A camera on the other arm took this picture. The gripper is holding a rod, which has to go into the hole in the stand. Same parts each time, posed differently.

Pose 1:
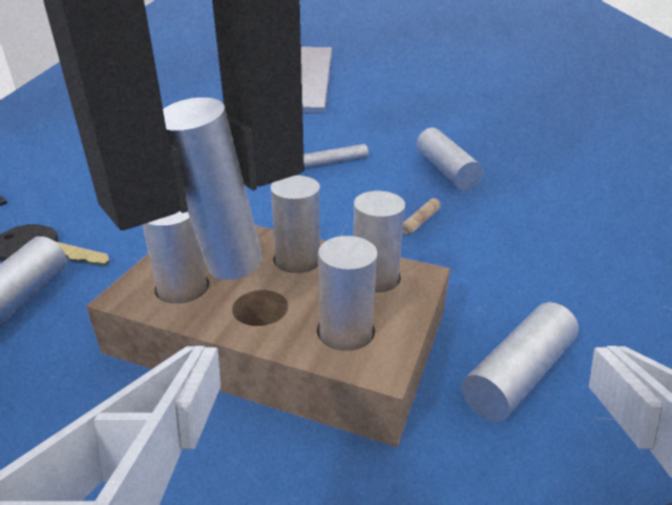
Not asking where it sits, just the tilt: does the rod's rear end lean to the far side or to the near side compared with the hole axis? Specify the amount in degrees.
4.7° to the near side
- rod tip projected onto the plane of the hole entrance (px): (241, 318)
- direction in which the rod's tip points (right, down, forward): [0.10, 0.75, 0.65]

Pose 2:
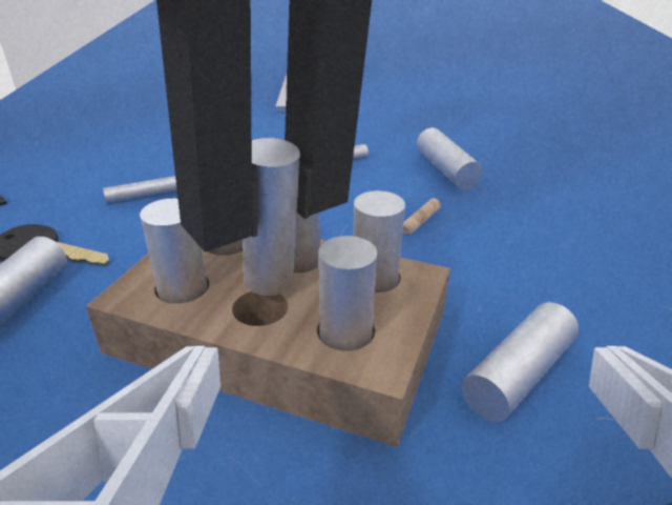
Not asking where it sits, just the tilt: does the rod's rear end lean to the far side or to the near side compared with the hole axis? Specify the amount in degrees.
4.5° to the near side
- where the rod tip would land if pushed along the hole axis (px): (269, 290)
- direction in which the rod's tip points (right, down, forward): [-0.10, 0.78, 0.62]

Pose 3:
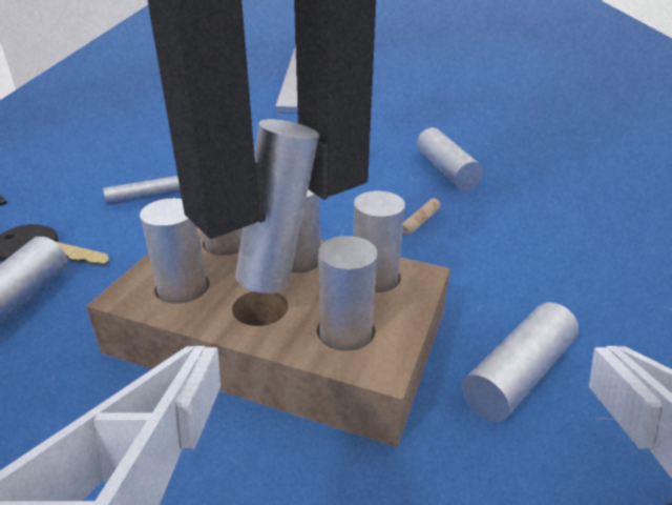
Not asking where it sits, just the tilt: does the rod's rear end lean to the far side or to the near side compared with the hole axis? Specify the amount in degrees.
6.8° to the far side
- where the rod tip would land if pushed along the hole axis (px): (265, 313)
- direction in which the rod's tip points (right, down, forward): [-0.22, 0.88, 0.43]

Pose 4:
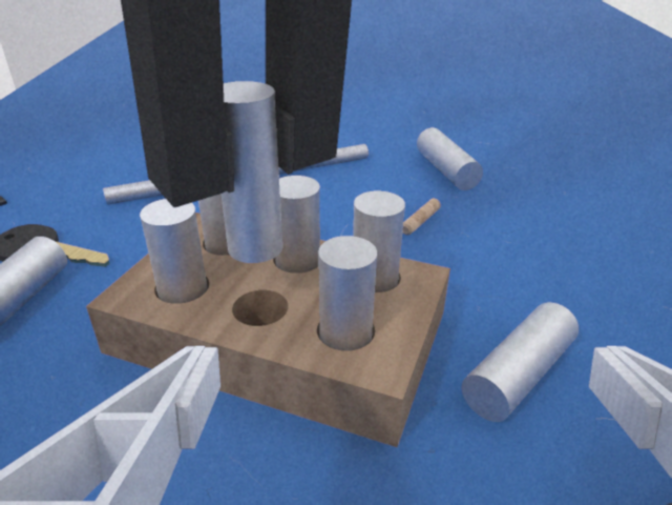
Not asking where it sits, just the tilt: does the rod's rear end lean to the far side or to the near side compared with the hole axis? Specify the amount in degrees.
0.0°
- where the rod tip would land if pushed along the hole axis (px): (261, 307)
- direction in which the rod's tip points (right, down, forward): [-0.02, 0.82, 0.57]

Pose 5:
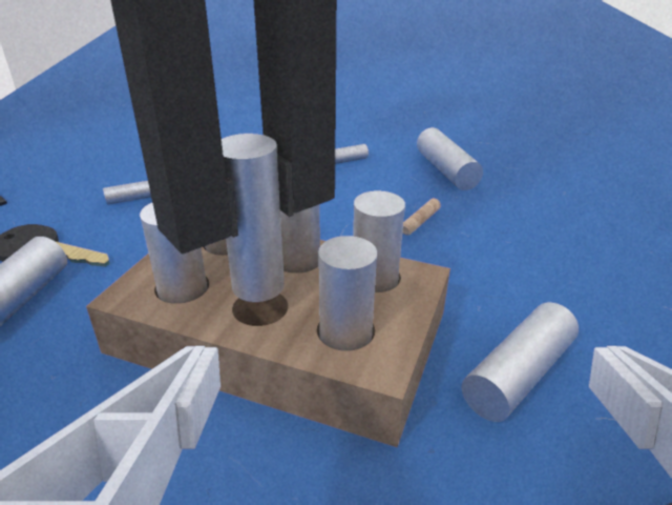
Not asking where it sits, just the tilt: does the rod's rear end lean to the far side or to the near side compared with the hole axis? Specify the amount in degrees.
0.0°
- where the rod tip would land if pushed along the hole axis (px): (260, 307)
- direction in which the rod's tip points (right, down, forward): [-0.02, 0.82, 0.57]

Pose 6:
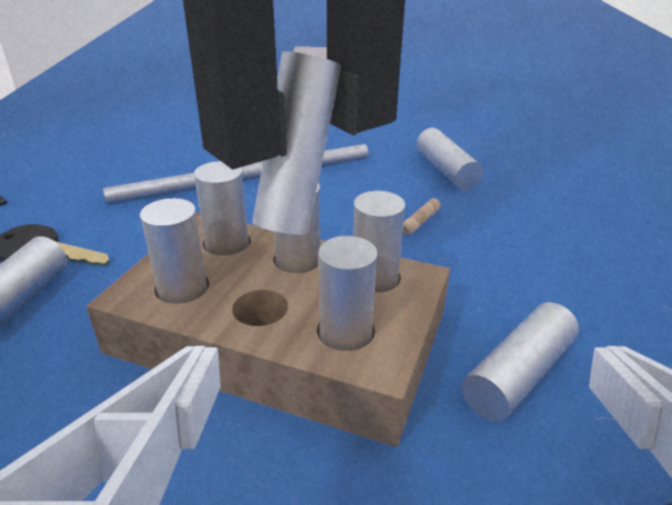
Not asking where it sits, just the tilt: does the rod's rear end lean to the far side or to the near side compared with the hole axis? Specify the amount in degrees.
20.9° to the far side
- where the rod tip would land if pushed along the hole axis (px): (285, 311)
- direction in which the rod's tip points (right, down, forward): [-0.20, 0.96, 0.21]

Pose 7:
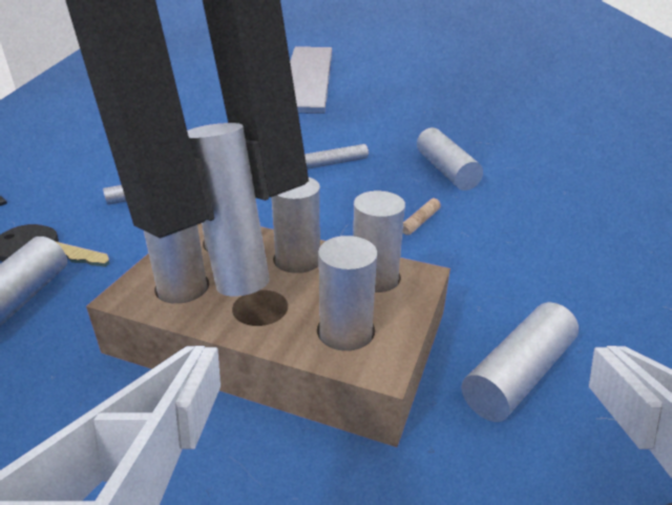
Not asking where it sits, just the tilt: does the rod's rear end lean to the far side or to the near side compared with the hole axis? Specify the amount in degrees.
10.8° to the far side
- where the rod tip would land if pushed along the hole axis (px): (246, 313)
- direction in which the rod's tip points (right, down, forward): [0.10, 0.90, 0.43]

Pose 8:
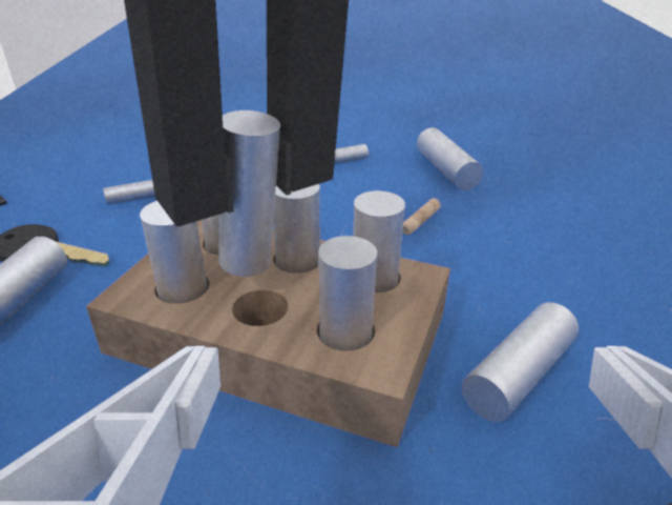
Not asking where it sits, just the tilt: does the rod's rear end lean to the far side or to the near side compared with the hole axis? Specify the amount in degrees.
2.7° to the near side
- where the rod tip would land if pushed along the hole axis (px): (248, 293)
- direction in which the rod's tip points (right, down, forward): [-0.14, 0.80, 0.59]
